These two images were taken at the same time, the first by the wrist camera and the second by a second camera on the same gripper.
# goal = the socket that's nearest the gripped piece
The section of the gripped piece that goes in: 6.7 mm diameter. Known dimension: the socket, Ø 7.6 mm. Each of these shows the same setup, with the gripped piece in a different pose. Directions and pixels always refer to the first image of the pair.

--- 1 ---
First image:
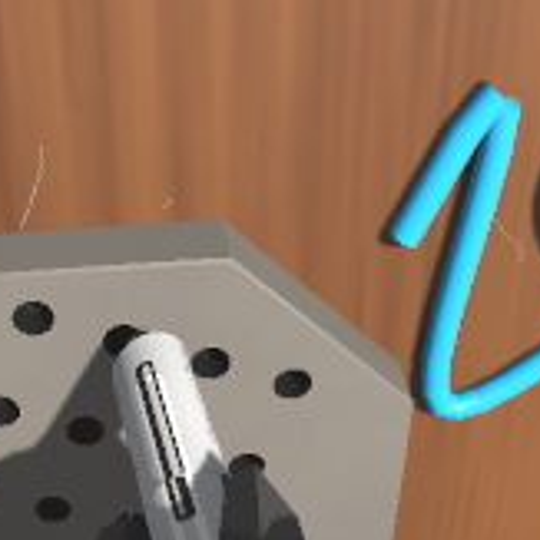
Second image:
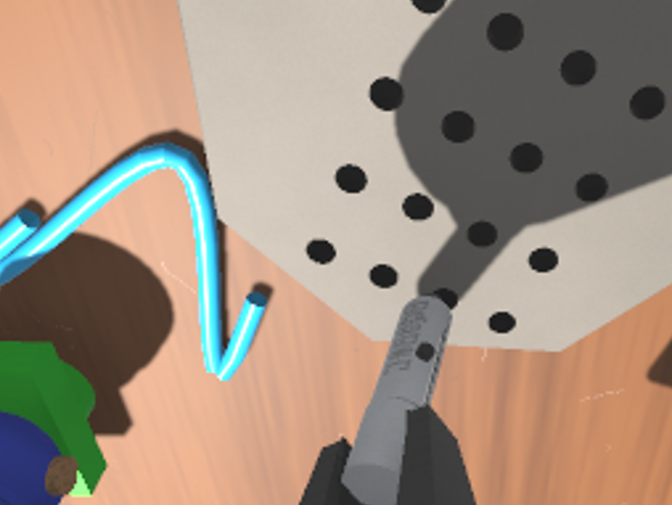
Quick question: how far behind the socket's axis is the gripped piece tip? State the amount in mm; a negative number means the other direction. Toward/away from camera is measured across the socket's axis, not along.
0
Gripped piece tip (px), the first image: (142, 345)
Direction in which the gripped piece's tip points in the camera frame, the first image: [-0.28, -0.58, 0.77]
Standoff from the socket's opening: 1 mm

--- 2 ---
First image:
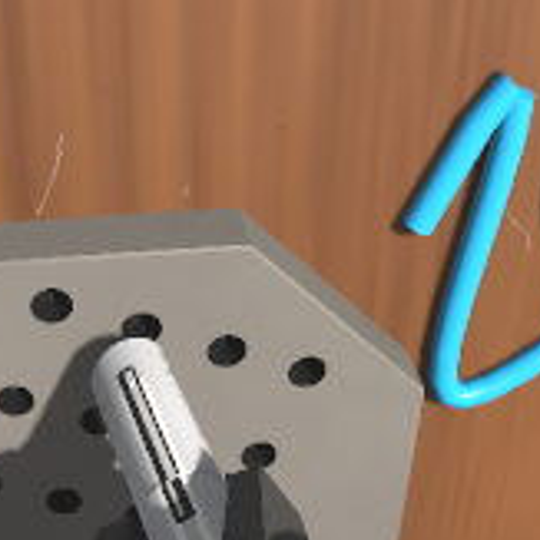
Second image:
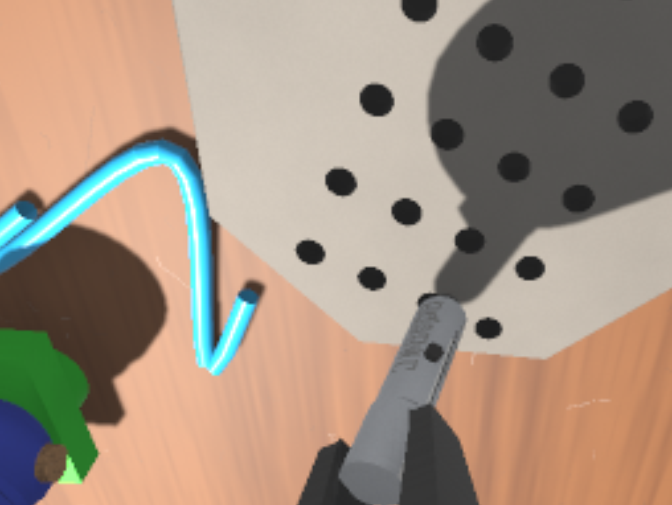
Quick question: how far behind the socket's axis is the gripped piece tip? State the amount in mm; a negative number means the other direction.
3
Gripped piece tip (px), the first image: (119, 351)
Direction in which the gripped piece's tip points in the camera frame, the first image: [-0.36, -0.56, 0.75]
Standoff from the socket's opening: 2 mm
